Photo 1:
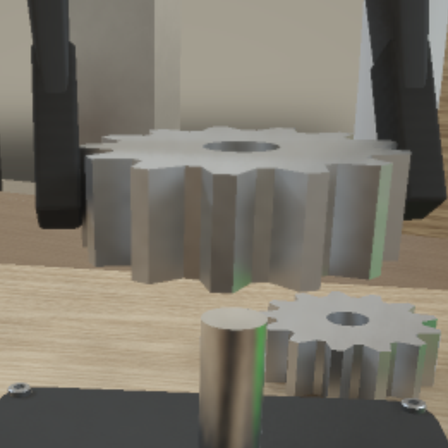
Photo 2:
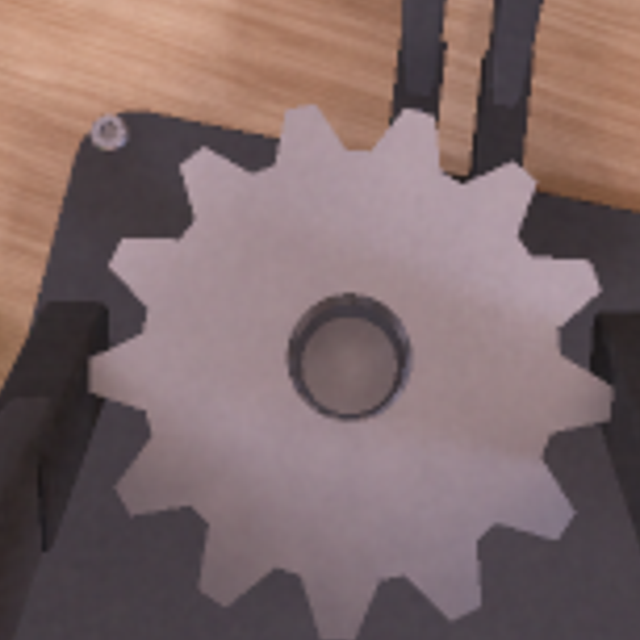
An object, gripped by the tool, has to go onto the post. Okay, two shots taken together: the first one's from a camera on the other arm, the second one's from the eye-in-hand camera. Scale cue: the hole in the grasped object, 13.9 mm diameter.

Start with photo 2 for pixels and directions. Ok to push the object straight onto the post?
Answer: Yes. It's lined up and straight, so push it straight on.
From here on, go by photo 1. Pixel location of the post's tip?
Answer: (234, 318)
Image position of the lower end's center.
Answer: (237, 246)
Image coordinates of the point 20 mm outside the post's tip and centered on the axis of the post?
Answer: (238, 215)
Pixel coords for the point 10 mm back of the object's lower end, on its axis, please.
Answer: (239, 192)
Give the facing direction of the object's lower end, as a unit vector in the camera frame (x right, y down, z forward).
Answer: [0.01, 0.92, 0.38]
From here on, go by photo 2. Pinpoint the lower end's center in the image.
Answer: (349, 360)
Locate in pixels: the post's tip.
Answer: (349, 365)
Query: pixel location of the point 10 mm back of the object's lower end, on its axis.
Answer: (349, 358)
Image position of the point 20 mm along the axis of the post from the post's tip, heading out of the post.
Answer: (349, 362)
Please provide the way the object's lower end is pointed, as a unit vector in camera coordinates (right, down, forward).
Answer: [0.03, 0.25, 0.97]
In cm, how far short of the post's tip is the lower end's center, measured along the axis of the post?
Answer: 1.43 cm
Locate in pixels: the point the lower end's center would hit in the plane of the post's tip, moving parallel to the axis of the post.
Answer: (349, 363)
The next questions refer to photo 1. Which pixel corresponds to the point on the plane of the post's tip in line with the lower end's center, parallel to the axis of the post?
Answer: (234, 318)
